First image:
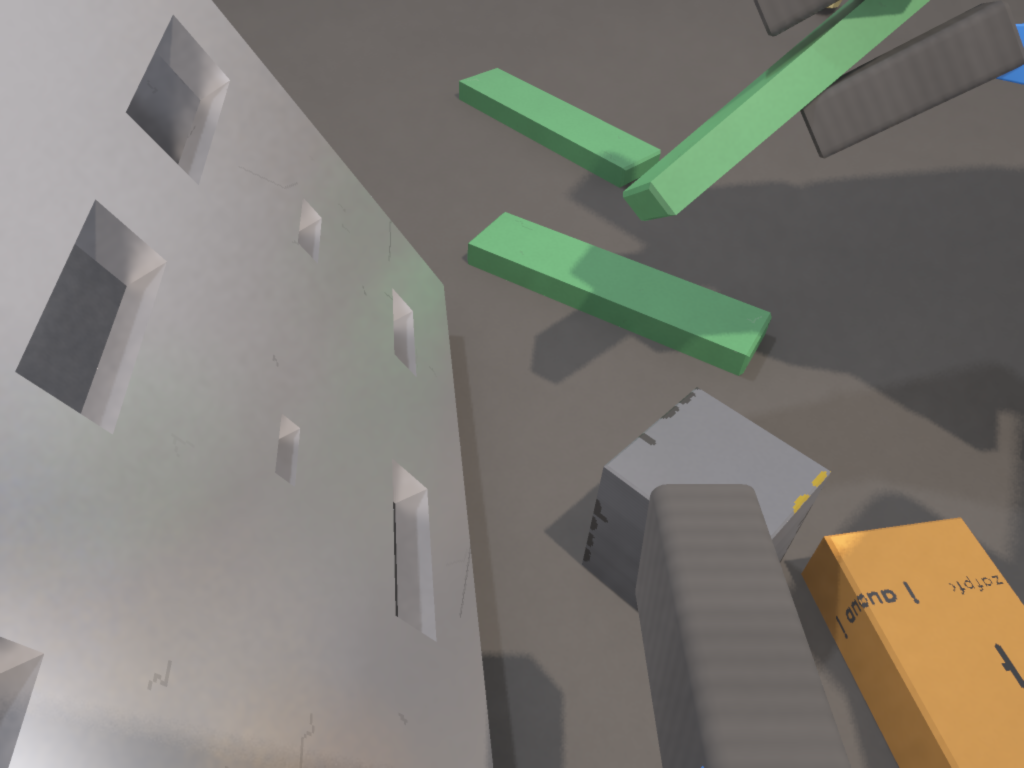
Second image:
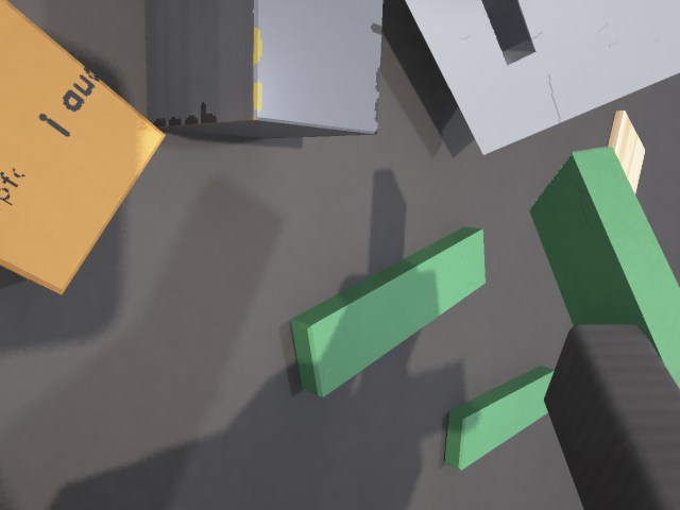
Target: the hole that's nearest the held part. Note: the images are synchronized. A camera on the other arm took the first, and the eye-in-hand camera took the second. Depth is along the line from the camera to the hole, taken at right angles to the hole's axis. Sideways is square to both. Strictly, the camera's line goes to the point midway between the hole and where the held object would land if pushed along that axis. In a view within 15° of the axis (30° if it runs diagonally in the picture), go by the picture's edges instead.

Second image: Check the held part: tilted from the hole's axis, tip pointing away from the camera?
no
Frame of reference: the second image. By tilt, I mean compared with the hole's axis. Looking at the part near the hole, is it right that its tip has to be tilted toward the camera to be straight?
No
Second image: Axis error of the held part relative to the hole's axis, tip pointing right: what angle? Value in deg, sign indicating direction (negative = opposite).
-1
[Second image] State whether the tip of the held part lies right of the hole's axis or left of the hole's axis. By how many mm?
left, 0.8 mm
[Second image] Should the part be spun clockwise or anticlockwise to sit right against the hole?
anticlockwise
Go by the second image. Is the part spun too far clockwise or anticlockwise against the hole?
clockwise
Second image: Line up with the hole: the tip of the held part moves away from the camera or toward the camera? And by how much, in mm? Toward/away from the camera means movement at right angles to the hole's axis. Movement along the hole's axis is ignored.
toward, 1.2 mm
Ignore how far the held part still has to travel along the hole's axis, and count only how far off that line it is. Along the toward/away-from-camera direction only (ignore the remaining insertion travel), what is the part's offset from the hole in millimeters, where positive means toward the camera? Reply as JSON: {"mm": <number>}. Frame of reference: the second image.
{"mm": -1.2}
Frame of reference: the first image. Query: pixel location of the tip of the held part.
[644, 205]
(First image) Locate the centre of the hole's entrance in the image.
[404, 331]
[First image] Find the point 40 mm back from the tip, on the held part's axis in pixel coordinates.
[841, 38]
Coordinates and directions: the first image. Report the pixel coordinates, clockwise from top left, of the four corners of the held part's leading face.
[623, 197], [648, 189], [668, 214], [640, 220]
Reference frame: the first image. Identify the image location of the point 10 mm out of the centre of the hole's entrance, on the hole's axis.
[453, 305]
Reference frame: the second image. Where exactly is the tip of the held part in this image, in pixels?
[565, 178]
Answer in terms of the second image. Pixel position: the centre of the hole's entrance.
[509, 26]
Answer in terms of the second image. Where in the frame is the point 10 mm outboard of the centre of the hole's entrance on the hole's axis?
[519, 51]
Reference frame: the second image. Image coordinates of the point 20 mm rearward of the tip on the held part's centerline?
[616, 298]
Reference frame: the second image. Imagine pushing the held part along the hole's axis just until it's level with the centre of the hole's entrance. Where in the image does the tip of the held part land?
[507, 33]
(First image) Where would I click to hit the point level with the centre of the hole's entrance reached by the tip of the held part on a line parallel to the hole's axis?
[406, 329]
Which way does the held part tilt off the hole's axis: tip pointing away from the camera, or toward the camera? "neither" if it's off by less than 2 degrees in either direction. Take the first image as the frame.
toward
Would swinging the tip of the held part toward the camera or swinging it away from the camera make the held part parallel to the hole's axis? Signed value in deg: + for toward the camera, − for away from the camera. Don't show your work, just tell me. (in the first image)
-16
